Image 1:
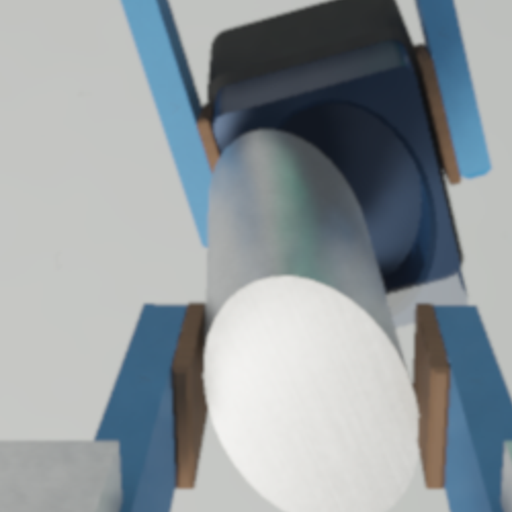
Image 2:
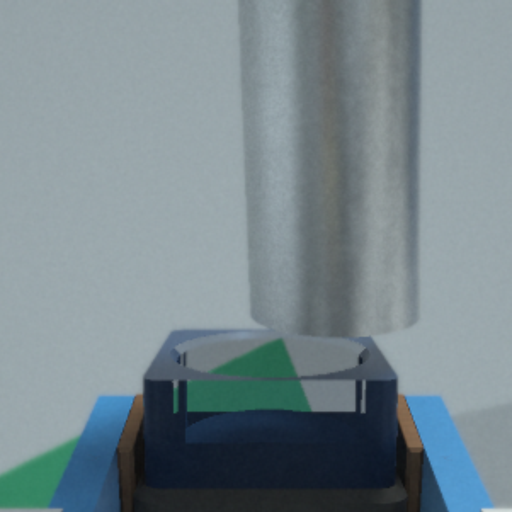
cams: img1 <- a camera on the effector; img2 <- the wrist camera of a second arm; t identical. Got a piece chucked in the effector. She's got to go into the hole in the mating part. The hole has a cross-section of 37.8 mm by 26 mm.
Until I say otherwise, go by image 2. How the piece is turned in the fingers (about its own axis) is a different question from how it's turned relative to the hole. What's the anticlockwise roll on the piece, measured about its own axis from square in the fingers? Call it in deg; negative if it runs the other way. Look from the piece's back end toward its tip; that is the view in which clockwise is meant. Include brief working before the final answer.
Across its tip, its midline runs from [251, 317] to [414, 308]
Square in the fingers, that would run from [254, 311] to [415, 314]
So it's rolled about 22° anticlockwise
Answer: 22
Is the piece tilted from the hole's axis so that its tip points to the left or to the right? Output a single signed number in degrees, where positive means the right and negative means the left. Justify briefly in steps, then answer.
Tip at [333, 312]
30 mm back along its center line: [329, 83]
If it were straight, that would be at [336, 84]
The difference has a component of 7.7 px to the left
At about 7.69 px/mm, that's 7.7 / 7.69 = 1.0 mm
Its back end leans asin(1.0 / 30) = 2° that way, so its tip points to the right
Answer: 2
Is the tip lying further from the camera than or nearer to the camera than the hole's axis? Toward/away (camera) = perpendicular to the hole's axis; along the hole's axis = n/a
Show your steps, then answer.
Image 2: tip at [333, 312], hole at [269, 351]
Image 1: tip at [290, 235], hole at [347, 218]
Let g be the gap along the axis, d the offset away from image 2's camera, and s the offset to the right in image 2
s ≈ 8.8 mm
In image 2 it looks 5.3 mm out along the axis: 0.99 g + 0.16 d - 0.01 s = 5.3
In image 1 it looks 1.1 mm out along the axis: 0.41 g + 0.91 d + 0.06 s = 1.1
Solving: g = 5.8 mm, d = -2.0 mm
Answer: nearer
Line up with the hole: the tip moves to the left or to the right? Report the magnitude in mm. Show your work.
Tip at [333, 312], hole at [269, 351]
Gap along the axis ≈ 5.7 mm
Pushed straight in, it lands at [332, 353]
Its miss has a component of 63.0 px to the right
Scale that way ≈ 7.17 px/mm
Offset = 63.0 / 7.17 = 8.8 mm
Answer: 8.8 mm left
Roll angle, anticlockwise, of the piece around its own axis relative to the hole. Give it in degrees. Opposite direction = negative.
6
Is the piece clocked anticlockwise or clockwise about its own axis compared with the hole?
anticlockwise
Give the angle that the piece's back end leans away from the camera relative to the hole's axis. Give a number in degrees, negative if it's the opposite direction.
-3
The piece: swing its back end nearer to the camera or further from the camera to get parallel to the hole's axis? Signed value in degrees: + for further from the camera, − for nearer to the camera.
3
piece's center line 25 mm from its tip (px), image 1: [300, 303]
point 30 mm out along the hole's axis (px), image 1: [362, 308]
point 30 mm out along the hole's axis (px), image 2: [270, 130]
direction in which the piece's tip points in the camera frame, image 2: [0.04, 0.96, 0.27]
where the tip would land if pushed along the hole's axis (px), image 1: [289, 219]
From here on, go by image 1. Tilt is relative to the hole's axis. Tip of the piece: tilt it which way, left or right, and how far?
2° to the right
